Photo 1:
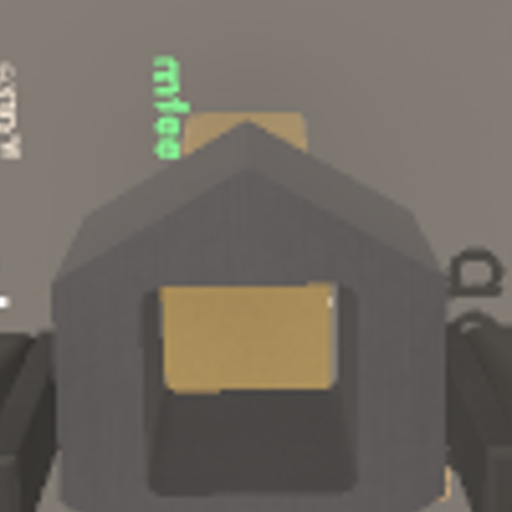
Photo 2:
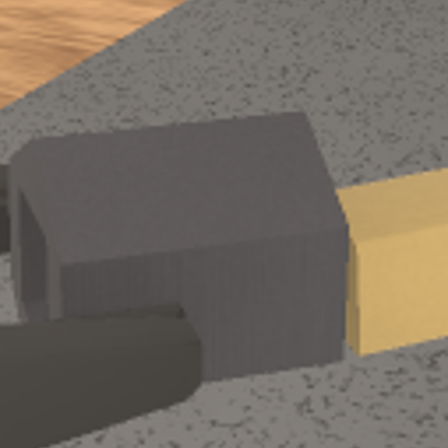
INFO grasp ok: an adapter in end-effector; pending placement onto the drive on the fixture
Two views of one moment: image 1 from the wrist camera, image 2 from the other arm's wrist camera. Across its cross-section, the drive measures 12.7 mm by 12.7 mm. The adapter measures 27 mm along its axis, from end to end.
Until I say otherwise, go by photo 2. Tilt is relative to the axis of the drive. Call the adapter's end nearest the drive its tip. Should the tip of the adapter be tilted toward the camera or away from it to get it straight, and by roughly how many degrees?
Toward the camera, 2.2°

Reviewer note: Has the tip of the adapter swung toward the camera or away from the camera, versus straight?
The tip has swung 2.2° away from the camera.

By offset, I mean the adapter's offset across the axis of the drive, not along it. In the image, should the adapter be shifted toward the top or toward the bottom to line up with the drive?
Toward the bottom

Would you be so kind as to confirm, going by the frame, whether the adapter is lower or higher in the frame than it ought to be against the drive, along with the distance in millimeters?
Higher, 3.9 mm

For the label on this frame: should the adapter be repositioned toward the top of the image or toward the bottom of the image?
Bottom

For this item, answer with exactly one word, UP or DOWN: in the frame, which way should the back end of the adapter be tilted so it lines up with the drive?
DOWN

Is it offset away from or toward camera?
Toward
